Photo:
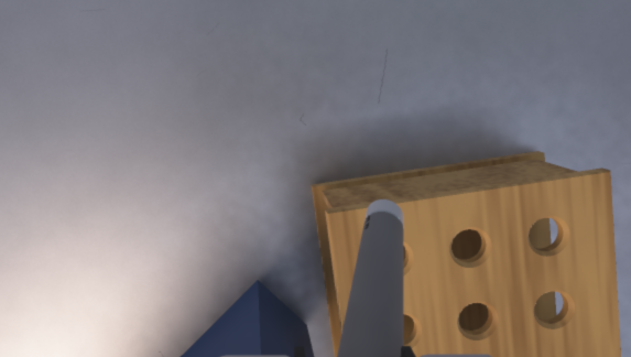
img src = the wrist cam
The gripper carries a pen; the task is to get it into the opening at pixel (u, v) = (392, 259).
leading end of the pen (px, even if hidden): (384, 214)
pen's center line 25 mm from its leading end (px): (380, 261)
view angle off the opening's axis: 31.6 deg
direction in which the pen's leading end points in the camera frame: [0.35, -0.19, 0.92]
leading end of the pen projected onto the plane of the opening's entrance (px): (370, 199)
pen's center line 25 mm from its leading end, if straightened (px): (423, 254)
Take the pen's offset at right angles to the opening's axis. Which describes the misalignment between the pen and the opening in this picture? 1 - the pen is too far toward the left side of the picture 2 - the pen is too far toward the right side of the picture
1
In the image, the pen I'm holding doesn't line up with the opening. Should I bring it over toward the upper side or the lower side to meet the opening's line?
lower
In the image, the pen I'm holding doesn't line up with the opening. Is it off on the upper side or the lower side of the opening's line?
upper
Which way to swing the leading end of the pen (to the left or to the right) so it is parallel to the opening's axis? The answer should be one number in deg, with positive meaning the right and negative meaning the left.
-20.9
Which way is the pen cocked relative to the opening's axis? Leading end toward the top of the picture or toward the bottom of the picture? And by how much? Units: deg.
5.8 deg up
